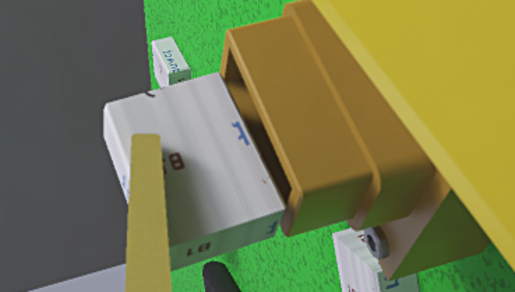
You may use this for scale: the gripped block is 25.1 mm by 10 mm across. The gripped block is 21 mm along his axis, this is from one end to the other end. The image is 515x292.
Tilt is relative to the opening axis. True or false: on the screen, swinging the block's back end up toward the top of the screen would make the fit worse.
False

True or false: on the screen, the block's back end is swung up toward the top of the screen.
False

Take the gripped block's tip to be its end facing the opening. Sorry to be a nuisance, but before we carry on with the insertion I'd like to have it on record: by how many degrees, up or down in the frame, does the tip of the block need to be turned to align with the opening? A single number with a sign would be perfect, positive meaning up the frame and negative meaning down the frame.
-2°

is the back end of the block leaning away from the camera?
no

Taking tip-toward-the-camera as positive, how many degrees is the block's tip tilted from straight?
-2 degrees

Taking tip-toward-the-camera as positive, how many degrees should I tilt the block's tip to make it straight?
2 degrees

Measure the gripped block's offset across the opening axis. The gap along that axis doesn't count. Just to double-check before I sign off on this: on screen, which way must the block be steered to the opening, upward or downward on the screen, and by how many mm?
Upward, 2.8 mm
